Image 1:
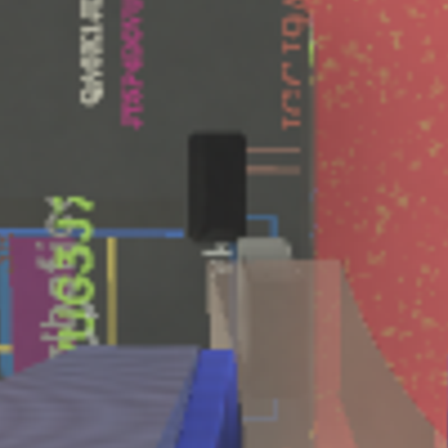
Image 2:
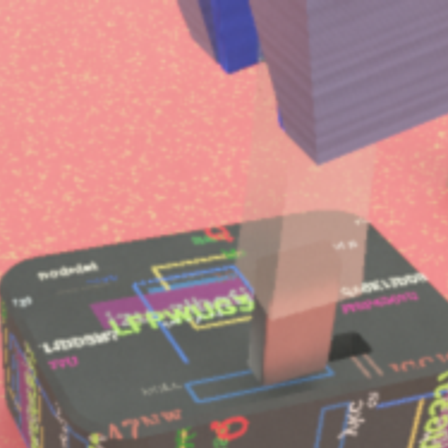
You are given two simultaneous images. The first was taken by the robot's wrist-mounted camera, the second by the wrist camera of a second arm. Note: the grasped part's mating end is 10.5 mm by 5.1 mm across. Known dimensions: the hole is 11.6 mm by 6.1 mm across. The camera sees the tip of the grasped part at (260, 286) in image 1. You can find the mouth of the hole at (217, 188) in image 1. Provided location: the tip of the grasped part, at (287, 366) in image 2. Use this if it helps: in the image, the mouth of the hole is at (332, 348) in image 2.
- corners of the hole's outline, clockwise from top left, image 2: (288, 344), (356, 330), (375, 352), (306, 366)
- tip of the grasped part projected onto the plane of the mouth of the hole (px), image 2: (285, 377)
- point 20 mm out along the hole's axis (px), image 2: (353, 224)
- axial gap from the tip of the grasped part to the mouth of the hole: 1.9 mm

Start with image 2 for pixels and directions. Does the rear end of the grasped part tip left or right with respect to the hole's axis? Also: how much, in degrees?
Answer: left, 1°

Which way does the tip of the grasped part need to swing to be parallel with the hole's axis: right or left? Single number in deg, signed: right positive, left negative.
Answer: -1
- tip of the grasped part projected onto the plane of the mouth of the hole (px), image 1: (262, 284)
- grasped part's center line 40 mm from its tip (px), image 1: (306, 427)

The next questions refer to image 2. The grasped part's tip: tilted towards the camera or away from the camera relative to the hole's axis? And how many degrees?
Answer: away, 10°

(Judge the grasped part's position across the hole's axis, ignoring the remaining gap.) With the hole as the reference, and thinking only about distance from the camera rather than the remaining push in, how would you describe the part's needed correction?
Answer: Further from the camera

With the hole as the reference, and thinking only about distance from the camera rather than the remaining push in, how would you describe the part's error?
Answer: Closer to the camera than the target
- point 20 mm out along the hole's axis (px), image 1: (192, 202)

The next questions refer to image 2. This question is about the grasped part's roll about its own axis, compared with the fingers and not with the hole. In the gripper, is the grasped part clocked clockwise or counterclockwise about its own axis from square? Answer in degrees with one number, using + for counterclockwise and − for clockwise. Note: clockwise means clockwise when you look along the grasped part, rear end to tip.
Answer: 0

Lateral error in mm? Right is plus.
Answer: -6.1 mm

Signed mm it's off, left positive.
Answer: 6.1 mm

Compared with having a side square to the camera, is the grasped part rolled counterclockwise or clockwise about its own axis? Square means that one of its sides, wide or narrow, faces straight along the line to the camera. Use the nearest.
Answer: counterclockwise
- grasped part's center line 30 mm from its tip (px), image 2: (307, 190)

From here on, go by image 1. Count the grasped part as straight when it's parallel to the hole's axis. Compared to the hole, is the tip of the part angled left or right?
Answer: Left.
